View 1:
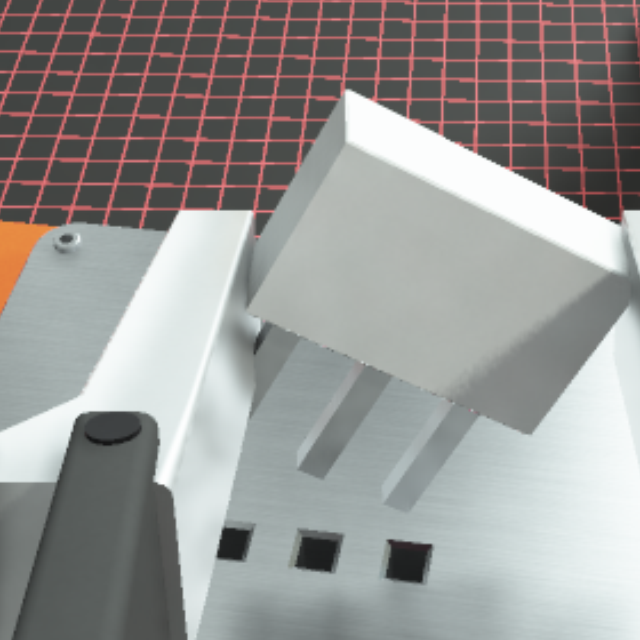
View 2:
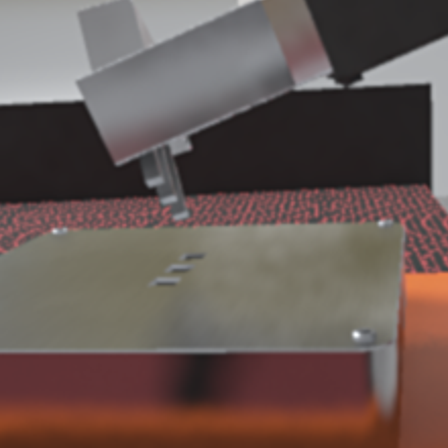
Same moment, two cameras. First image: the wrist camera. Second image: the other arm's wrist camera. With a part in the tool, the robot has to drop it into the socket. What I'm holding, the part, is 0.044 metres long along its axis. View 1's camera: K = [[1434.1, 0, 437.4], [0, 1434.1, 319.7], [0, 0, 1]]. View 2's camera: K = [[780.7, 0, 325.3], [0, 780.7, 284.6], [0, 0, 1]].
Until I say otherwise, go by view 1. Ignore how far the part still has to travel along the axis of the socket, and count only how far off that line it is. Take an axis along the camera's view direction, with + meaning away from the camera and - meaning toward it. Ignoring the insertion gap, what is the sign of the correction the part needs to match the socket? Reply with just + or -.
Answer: -
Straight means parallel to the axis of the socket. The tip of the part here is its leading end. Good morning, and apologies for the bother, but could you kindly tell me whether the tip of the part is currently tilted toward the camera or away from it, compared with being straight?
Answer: Toward
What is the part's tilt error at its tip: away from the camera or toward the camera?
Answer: The tip is off by 10.7° toward the camera.
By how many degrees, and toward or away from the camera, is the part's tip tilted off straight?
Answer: 10.7 degrees, toward the camera.
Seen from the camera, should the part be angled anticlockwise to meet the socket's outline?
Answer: No
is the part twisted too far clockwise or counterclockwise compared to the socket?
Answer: counterclockwise
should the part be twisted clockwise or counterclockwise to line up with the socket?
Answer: clockwise
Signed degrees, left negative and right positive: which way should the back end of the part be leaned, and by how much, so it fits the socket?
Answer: -32.1°
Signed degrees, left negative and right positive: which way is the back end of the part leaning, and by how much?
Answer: +32.1°
